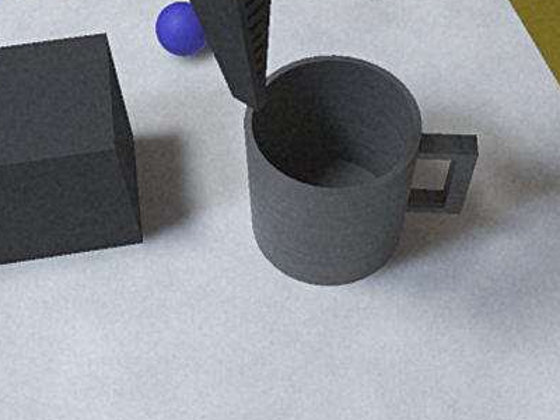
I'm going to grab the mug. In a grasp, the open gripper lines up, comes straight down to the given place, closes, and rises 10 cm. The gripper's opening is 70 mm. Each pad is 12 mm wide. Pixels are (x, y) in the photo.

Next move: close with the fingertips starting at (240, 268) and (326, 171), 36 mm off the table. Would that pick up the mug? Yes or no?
Yes
